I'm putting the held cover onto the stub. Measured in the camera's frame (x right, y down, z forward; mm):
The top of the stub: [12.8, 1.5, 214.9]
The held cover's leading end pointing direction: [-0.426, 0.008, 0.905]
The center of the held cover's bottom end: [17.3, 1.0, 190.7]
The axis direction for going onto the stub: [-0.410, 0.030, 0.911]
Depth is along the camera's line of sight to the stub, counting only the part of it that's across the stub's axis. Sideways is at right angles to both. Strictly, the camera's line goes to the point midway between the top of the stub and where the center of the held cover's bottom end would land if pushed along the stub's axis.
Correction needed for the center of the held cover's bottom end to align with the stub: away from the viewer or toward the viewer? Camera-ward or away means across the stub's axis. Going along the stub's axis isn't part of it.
away

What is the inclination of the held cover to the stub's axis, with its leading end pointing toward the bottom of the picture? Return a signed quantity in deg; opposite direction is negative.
-1

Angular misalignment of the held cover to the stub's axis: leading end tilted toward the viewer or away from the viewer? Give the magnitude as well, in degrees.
toward, 1°
